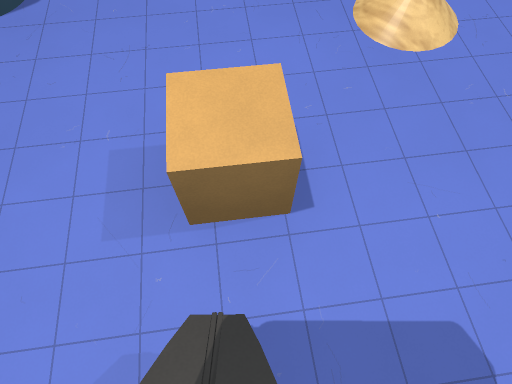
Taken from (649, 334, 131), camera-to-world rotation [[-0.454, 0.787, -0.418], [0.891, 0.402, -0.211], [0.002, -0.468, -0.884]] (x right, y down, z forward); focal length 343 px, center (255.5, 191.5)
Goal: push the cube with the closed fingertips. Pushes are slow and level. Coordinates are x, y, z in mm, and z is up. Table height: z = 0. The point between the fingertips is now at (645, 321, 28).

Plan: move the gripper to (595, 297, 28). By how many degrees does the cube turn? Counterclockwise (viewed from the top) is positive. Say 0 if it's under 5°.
0

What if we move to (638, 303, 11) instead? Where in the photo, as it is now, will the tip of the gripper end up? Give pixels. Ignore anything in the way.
(188, 294)

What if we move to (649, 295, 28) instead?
(134, 304)

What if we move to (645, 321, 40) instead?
(214, 327)

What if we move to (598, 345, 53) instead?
(382, 194)
